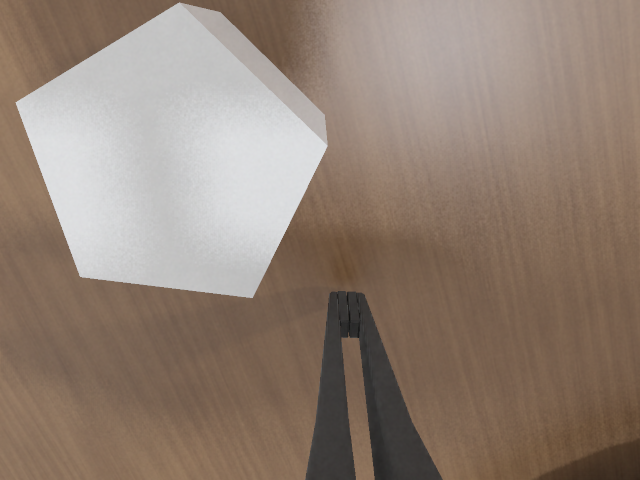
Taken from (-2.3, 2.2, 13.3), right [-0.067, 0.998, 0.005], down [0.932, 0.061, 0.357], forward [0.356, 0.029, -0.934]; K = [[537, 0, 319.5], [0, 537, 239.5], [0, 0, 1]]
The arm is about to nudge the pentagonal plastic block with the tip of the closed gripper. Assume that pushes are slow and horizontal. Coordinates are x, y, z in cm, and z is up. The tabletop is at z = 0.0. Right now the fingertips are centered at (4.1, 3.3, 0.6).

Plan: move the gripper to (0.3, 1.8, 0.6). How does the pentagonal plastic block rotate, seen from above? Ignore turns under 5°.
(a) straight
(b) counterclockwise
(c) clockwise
b

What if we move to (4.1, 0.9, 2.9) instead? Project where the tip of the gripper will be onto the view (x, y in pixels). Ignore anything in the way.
(243, 340)

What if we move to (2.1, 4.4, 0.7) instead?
(394, 229)

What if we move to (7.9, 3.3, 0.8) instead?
(335, 419)
